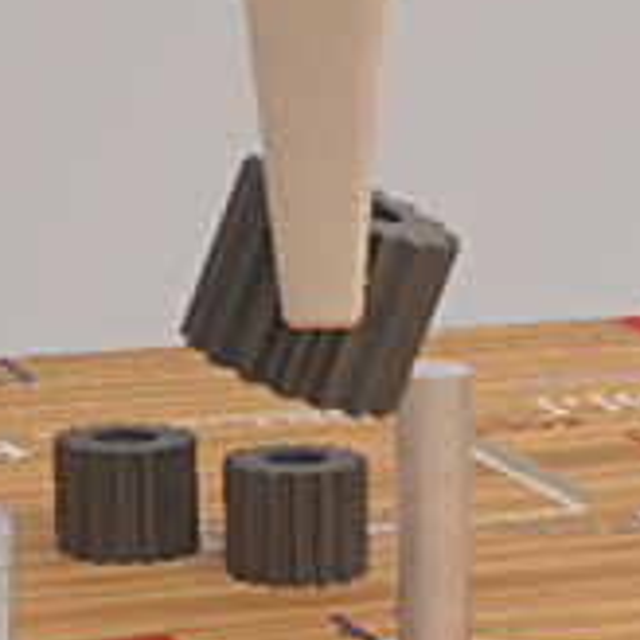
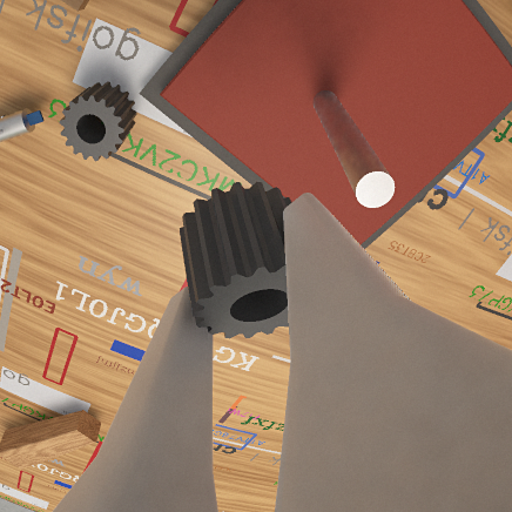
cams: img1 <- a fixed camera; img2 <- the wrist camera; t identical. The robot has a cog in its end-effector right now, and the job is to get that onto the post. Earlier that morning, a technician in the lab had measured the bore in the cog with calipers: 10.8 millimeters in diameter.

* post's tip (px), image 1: (432, 369)
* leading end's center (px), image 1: (288, 371)
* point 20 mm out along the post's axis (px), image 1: (431, 194)
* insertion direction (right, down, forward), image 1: [-0.06, 0.95, 0.31]
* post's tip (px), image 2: (375, 189)
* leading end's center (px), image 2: (237, 224)
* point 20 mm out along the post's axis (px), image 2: (403, 241)
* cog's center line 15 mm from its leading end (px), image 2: (254, 284)
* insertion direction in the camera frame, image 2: [-0.04, -0.40, 0.92]
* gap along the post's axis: 5.0 mm
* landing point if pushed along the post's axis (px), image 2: (238, 212)
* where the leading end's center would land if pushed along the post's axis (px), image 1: (289, 417)
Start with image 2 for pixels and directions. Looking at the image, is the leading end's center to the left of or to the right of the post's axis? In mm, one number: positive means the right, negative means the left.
-29.6
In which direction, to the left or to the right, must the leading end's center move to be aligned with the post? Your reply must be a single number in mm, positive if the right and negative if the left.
+29.6
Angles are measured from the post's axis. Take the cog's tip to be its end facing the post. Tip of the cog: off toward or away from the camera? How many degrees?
Toward, 20°
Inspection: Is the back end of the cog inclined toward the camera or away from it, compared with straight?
The back end is inclined 20° away from the camera.
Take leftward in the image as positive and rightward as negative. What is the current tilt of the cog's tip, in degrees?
7°
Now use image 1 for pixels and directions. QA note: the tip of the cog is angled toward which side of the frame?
Left
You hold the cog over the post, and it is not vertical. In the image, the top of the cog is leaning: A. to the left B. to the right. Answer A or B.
B
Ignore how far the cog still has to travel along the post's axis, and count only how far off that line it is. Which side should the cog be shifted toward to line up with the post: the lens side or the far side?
the far side
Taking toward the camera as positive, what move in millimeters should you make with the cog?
-25.4 mm
